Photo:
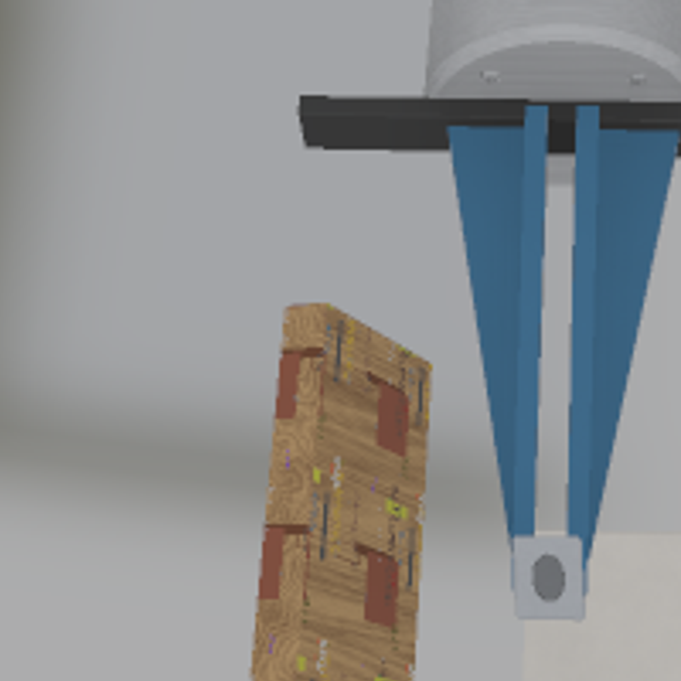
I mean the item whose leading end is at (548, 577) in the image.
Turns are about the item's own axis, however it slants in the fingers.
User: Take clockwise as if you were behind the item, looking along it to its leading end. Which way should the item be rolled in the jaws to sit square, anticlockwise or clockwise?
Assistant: anticlockwise
